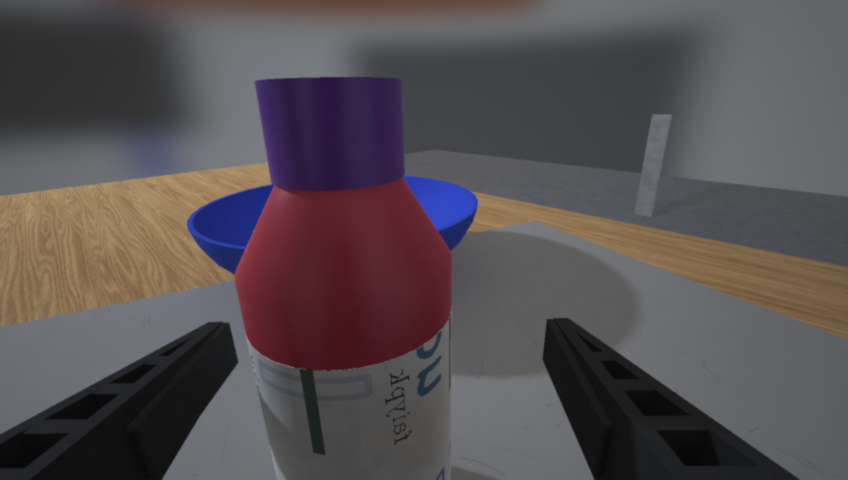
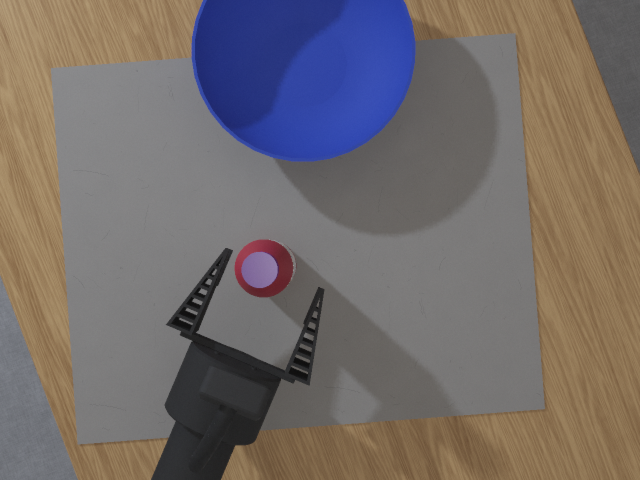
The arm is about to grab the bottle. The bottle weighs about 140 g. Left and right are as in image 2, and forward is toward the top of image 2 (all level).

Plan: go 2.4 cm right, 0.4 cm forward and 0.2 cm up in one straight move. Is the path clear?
No
